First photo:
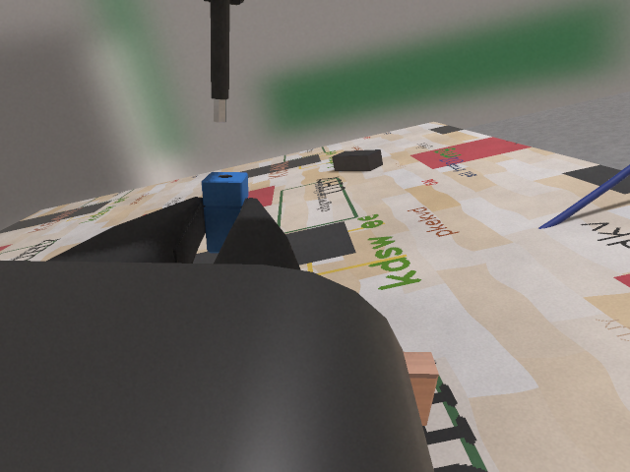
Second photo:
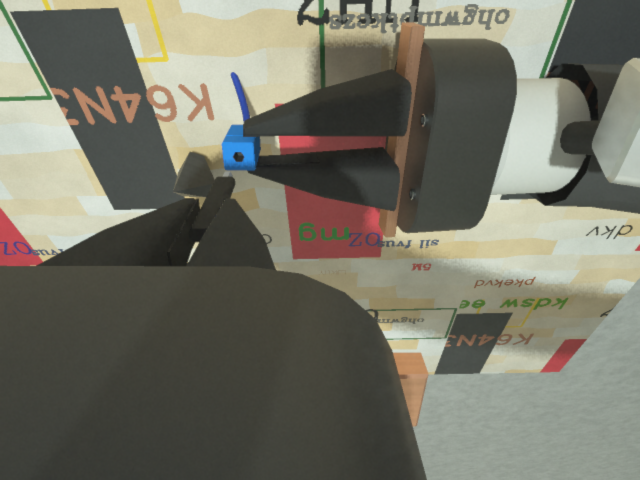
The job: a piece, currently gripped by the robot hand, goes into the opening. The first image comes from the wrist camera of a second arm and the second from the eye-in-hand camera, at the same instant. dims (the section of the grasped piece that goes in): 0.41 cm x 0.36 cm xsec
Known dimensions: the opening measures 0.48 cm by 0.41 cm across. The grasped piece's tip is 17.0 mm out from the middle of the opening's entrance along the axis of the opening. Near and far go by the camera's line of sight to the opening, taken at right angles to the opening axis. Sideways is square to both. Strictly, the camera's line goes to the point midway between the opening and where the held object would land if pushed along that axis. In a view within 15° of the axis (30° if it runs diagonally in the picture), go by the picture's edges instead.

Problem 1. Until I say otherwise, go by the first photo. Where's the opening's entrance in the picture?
[225, 176]
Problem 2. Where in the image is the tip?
[220, 121]
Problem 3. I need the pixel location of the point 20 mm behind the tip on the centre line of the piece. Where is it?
[220, 52]
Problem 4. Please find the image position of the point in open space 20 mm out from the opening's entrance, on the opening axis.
[221, 112]
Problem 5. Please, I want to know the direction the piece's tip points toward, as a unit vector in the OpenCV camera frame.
[-0.09, 0.92, 0.38]
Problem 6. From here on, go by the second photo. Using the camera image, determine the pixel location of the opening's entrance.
[238, 157]
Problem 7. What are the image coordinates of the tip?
[228, 175]
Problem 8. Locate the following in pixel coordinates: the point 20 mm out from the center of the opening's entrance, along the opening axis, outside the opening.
[230, 176]
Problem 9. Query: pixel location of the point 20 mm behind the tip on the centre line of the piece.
[219, 195]
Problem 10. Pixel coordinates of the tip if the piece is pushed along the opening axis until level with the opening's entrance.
[234, 159]
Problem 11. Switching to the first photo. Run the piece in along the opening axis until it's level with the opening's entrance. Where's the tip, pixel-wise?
[223, 175]
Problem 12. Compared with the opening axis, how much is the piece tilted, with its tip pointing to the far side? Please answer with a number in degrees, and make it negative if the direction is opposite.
2
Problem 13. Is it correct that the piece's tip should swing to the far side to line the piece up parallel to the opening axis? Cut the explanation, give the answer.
no
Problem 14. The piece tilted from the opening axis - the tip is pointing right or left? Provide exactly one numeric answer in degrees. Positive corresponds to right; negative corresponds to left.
-4
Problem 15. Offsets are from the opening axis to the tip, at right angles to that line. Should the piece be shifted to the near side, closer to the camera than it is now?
Yes
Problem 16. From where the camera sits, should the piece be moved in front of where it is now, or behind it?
in front
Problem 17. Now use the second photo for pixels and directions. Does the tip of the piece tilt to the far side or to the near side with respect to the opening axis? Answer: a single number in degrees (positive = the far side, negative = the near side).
4
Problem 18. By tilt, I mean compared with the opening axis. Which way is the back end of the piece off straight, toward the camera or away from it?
Toward the camera, by 4°.
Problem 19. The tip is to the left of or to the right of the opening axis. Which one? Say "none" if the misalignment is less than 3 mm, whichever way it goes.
none
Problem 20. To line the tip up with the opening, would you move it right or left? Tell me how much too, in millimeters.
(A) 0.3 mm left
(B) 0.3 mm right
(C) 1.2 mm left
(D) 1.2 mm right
D
